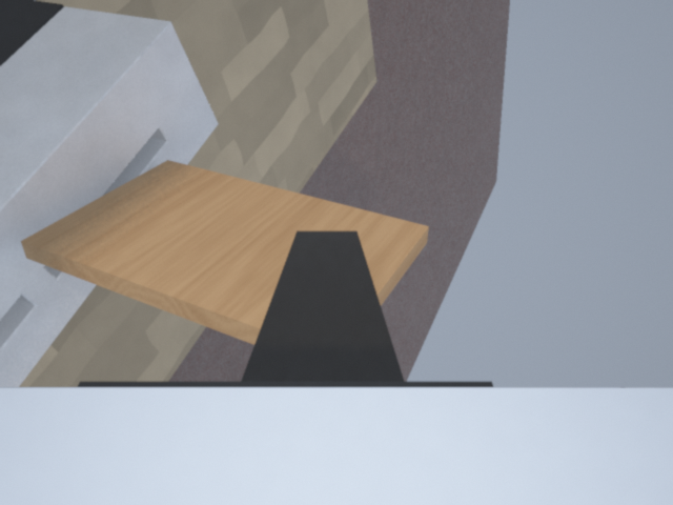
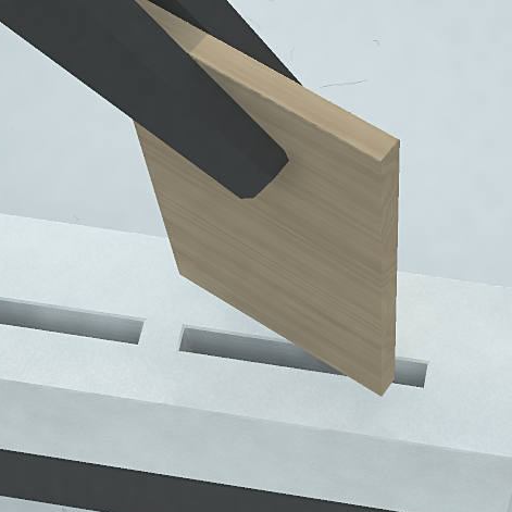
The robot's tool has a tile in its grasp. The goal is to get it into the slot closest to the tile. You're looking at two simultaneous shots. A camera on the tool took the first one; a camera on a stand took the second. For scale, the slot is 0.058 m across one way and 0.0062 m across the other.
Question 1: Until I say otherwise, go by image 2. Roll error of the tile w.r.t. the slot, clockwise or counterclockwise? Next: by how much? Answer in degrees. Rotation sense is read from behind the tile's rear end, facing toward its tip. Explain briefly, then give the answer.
Across its tip, its midline runs from (186, 266) to (388, 388)
Matched to the slot, that would run from (164, 307) to (407, 344)
So it's rolled about 24° clockwise
=> clockwise, 24°

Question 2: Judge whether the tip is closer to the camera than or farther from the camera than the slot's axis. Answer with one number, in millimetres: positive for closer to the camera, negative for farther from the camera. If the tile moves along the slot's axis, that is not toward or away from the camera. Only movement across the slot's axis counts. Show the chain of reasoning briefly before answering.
Image 2: tip at (285, 326), slot at (302, 356)
Image 1: tip at (104, 203), slot at (111, 198)
Let g be the gap along the axis, d the offset away from image 2's camera, and s the offset to the right in image 2
s ≈ -3.0 mm
In image 2 it looks 7.5 mm out along the axis: 0.44 g + 0.9 d + 0.01 s = 7.5
In image 1 it looks -1.6 mm out along the axis: 0.72 g - 0.69 d + 0.11 s = -1.6
Solving: g = 4.3 mm, d = 6.3 mm
=> -6.3

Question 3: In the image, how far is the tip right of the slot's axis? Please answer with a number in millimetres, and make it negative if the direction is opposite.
-3.0
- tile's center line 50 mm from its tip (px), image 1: (243, 245)
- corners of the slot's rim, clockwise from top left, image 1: (159, 127), (167, 141), (57, 278), (45, 267)
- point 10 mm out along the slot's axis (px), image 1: (135, 206)
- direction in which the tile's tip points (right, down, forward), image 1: [-0.89, -0.26, 0.38]
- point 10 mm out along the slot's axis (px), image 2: (300, 336)
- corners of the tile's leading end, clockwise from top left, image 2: (193, 258), (394, 379), (381, 397), (179, 274)
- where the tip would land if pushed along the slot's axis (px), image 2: (286, 334)
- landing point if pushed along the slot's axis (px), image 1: (94, 200)
